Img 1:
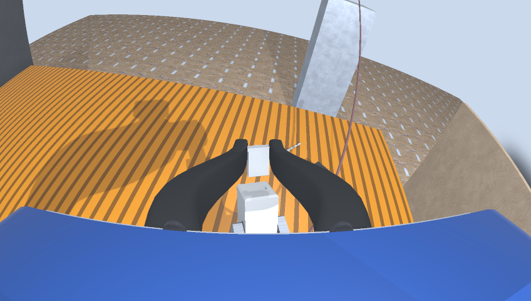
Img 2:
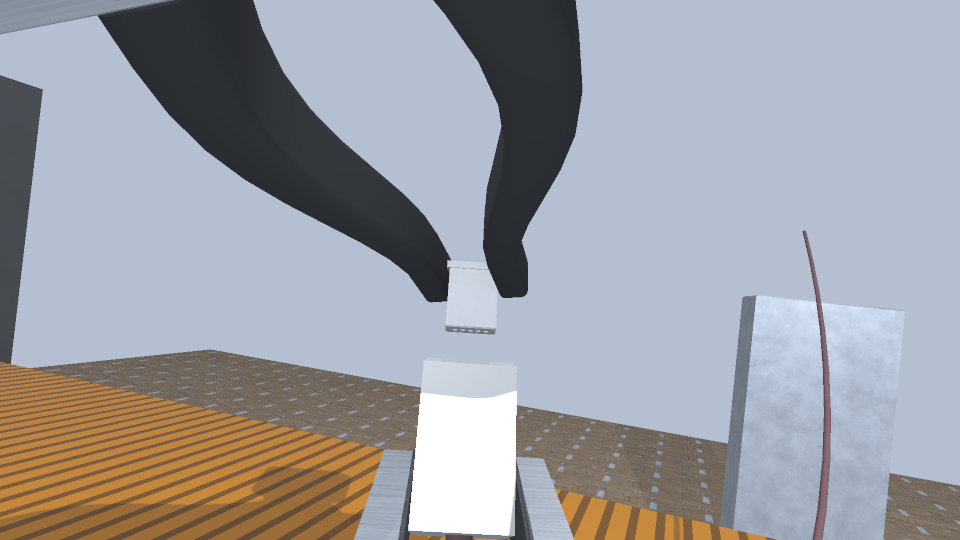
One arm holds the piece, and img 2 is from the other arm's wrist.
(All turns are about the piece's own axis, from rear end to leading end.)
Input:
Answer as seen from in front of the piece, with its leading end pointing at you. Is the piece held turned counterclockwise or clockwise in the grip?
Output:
clockwise
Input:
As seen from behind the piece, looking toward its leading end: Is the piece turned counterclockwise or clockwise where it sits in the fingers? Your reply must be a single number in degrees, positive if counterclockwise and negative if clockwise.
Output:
16
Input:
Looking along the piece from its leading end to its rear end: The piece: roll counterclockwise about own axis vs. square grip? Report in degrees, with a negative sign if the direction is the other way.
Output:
-16
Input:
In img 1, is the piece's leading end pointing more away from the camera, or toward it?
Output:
away
